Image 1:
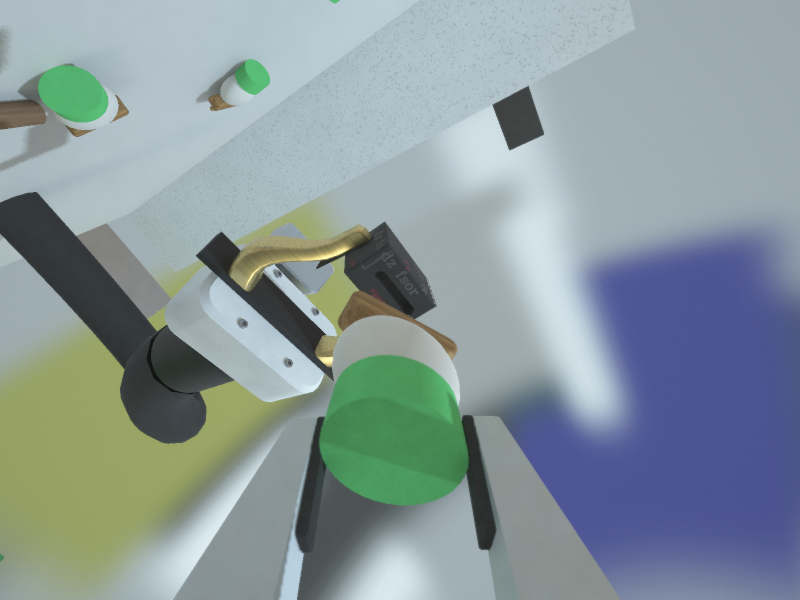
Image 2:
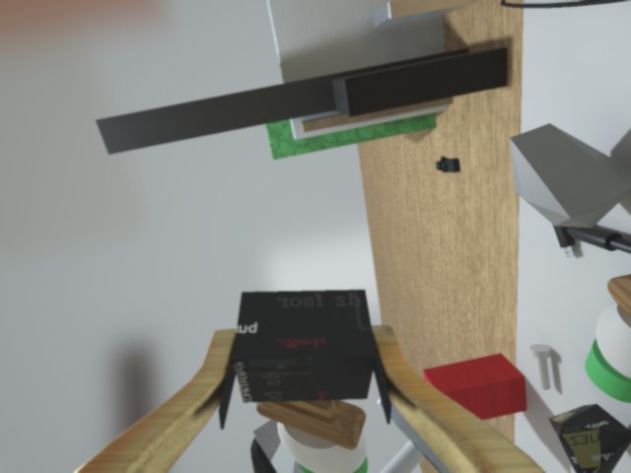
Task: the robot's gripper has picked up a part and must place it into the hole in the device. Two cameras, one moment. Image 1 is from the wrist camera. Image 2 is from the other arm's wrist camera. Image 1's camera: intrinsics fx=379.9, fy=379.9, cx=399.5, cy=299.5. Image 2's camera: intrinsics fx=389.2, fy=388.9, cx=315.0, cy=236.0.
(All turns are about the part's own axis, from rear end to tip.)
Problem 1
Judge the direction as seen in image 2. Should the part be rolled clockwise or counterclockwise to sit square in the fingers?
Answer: Clockwise
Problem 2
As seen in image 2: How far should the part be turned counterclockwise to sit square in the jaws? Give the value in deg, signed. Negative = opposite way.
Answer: -30.2
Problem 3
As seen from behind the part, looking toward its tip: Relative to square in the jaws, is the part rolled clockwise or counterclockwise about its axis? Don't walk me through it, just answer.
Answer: Clockwise
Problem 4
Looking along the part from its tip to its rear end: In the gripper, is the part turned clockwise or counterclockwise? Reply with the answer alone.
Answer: Counterclockwise
